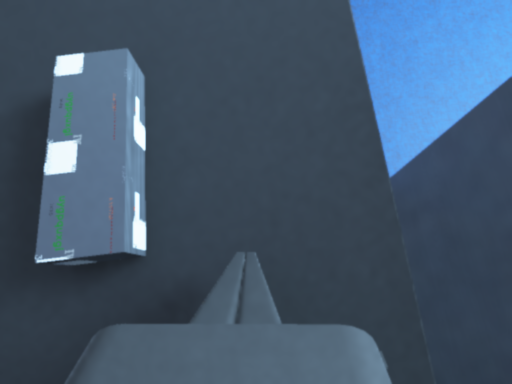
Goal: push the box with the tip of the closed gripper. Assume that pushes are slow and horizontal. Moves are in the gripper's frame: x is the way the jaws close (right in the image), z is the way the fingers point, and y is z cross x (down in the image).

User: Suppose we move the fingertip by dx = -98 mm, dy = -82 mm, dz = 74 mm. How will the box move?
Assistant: It slides, and turns counterclockwise by about 15° (seen from above).
